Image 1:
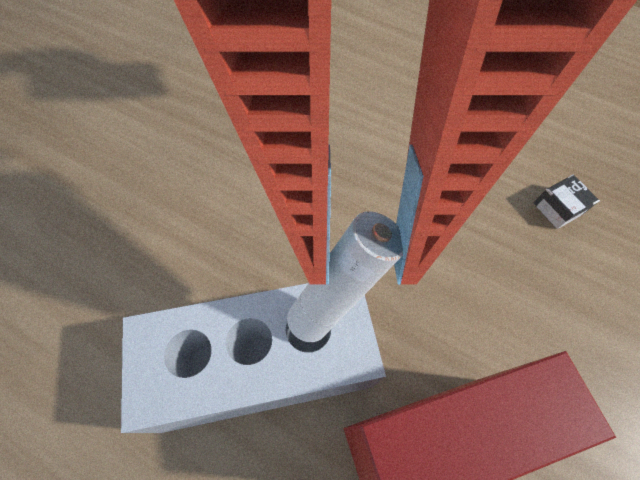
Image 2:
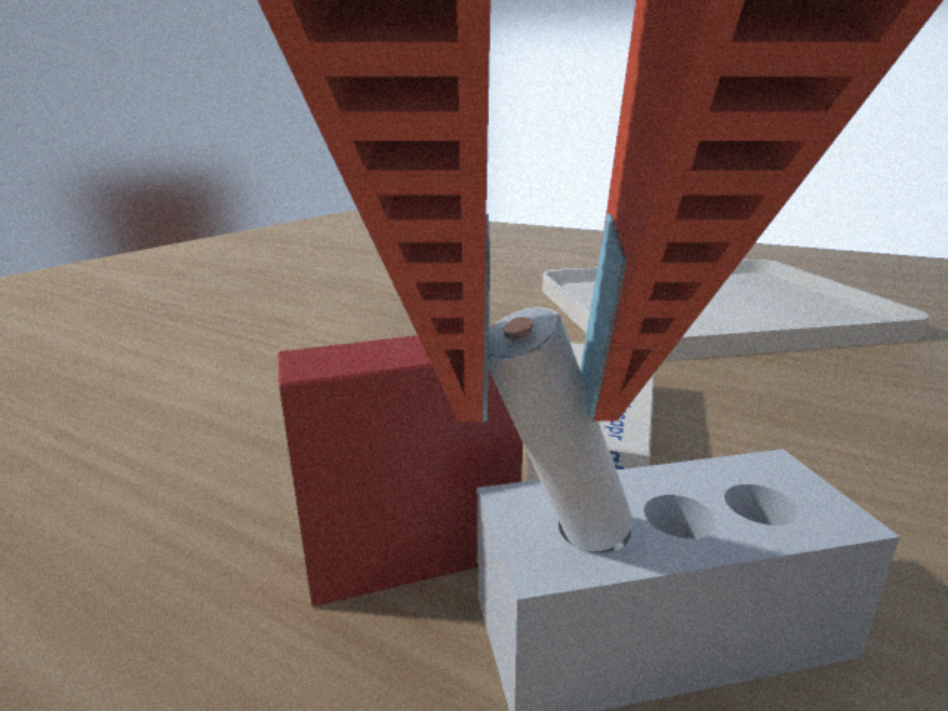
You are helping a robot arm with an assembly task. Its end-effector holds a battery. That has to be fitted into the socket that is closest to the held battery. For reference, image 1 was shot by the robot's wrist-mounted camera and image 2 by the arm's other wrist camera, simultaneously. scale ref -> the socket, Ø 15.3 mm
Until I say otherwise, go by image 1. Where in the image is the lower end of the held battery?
[307, 321]

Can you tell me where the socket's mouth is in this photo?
[308, 329]

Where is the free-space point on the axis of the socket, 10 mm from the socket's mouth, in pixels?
[307, 321]

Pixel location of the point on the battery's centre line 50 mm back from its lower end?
[380, 234]

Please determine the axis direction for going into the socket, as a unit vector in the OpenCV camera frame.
[-0.01, 0.44, 0.90]

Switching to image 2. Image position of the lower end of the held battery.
[598, 522]

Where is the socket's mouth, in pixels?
[594, 527]

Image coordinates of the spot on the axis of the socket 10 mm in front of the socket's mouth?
[597, 488]

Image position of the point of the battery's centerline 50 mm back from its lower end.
[519, 331]

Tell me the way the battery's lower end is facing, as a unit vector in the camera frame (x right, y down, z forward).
[0.37, 0.78, 0.51]

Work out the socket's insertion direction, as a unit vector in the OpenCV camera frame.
[0.01, 0.93, 0.37]

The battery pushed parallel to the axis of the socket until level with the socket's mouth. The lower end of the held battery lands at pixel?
[597, 533]

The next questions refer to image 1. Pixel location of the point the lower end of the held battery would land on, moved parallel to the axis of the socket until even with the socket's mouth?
[307, 323]

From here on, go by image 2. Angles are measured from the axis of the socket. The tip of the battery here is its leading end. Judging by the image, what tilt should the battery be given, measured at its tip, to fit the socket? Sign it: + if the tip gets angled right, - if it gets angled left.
-18°

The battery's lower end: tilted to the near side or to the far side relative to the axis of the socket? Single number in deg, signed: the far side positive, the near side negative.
+16

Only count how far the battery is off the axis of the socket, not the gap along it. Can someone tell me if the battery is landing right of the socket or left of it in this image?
It's landing right of it.

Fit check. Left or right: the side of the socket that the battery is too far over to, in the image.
Right

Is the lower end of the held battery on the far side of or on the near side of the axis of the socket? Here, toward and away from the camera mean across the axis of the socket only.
near side

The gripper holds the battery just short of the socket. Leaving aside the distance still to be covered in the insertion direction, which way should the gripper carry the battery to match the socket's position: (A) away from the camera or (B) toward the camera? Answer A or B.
A

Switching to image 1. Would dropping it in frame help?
Yes

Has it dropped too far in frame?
No

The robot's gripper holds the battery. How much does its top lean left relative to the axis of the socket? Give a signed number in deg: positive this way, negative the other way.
-21

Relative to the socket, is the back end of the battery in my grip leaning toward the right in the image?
Yes

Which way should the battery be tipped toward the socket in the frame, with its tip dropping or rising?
rising

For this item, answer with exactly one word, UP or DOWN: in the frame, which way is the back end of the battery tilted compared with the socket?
UP
